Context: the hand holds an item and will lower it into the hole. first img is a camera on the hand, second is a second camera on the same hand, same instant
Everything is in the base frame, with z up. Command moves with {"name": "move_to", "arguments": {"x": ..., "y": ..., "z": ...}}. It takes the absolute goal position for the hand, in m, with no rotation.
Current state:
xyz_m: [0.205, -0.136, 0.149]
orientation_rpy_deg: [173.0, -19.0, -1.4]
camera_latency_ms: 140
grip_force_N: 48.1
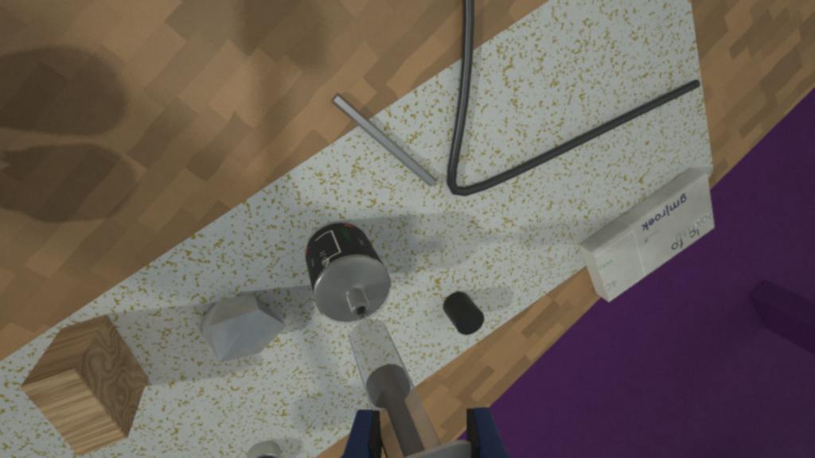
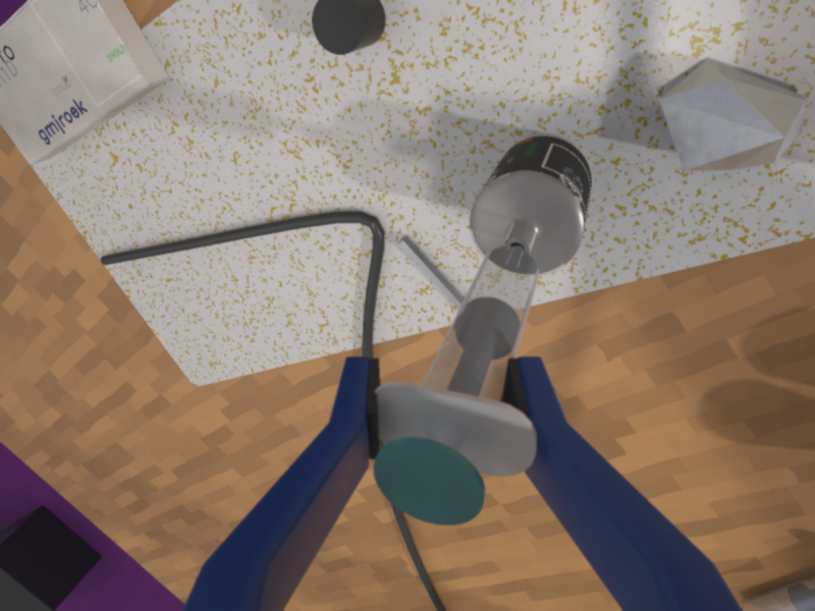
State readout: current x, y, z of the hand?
[0.205, -0.136, 0.149]
